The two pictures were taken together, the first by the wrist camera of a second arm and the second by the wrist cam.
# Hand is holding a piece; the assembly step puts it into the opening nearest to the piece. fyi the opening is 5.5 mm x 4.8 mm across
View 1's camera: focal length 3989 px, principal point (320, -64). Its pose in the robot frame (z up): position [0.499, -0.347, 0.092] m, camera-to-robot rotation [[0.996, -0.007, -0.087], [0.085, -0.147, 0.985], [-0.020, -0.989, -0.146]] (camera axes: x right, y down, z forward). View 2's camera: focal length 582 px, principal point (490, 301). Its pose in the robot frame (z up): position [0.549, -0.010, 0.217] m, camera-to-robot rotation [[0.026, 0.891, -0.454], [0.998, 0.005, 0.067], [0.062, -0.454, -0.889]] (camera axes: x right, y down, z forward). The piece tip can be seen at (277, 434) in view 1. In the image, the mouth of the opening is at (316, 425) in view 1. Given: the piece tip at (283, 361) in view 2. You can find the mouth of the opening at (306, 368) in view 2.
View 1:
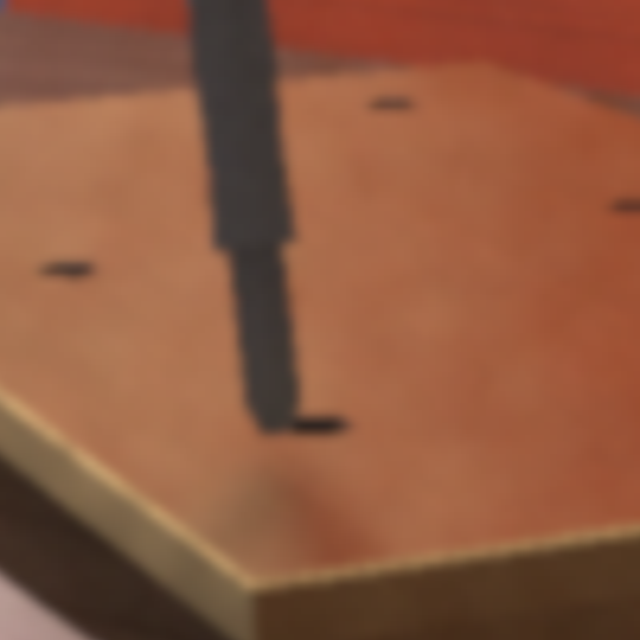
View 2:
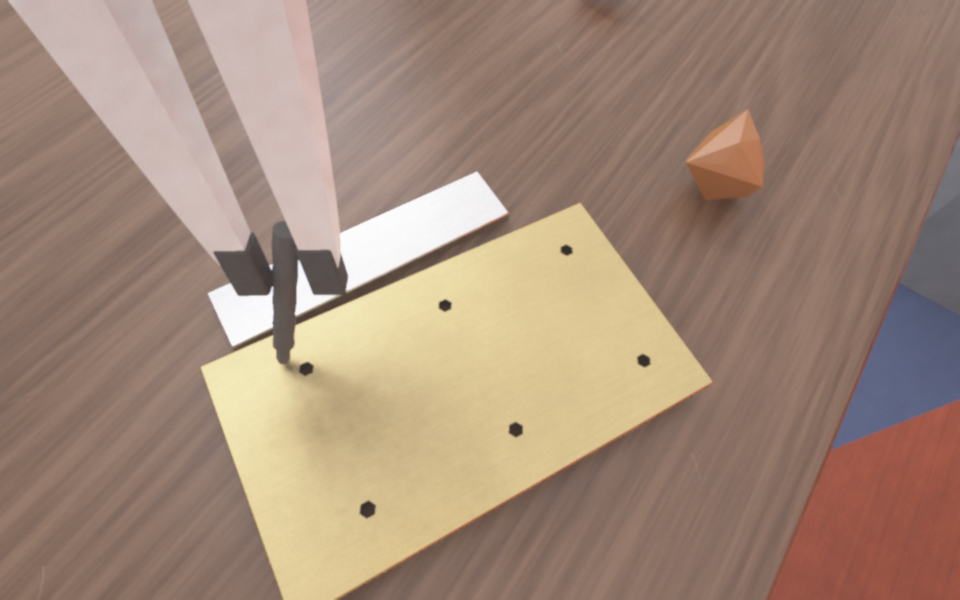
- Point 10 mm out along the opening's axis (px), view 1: (313, 293)
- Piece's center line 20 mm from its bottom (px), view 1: (245, 156)
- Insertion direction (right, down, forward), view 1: [0.02, 0.99, 0.15]
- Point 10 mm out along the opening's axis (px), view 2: (299, 358)
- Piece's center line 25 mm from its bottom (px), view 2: (284, 326)
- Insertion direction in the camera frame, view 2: [-0.06, 0.45, 0.89]
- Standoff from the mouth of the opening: 1.6 mm
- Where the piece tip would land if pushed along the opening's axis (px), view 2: (284, 363)
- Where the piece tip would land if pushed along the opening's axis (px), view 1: (277, 456)
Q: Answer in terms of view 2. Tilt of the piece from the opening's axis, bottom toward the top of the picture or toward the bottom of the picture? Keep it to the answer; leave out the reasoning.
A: Down
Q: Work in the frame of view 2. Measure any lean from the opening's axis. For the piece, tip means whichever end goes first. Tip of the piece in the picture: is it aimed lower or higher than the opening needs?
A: lower
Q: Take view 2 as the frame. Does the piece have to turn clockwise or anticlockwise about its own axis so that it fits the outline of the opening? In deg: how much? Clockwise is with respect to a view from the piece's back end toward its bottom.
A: 21 degrees anticlockwise
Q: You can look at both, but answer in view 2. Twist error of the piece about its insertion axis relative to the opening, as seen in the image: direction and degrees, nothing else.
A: clockwise 21°
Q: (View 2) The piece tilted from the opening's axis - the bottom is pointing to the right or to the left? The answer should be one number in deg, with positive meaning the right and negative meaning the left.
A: -13
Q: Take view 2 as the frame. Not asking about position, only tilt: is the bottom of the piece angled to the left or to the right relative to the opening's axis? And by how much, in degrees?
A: 13 degrees left
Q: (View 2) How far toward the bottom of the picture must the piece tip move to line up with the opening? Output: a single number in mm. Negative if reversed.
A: +1.9
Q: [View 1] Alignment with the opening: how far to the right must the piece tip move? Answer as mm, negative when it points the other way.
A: +2.9
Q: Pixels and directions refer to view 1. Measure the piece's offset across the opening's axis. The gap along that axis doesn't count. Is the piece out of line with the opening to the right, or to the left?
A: left
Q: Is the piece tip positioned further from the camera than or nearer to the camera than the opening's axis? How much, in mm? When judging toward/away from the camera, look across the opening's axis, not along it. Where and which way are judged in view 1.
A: 7.8 mm nearer
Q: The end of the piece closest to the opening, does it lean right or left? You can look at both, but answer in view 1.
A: It leans right.
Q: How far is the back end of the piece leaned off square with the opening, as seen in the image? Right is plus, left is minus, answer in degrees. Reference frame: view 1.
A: -5°
